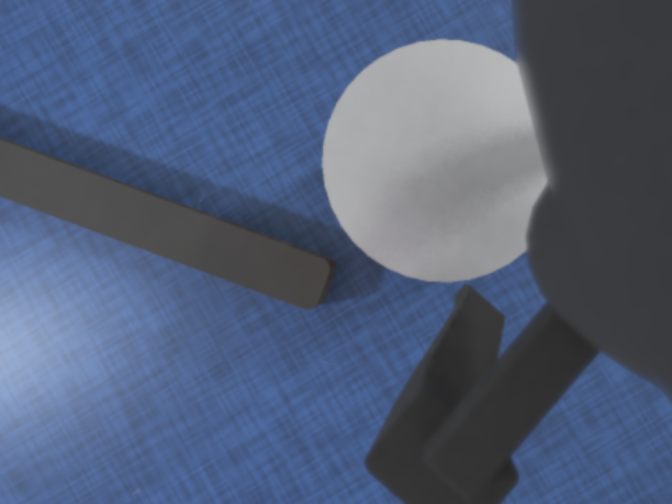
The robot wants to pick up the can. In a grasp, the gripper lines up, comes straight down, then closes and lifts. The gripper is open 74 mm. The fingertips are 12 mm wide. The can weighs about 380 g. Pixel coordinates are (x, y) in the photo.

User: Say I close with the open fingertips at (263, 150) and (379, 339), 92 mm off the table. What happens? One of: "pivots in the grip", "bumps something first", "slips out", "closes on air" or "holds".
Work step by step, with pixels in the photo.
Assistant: Way in: clear.
Between the pads: nothing. They close 5 mm to the side of it.
Answer: closes on air
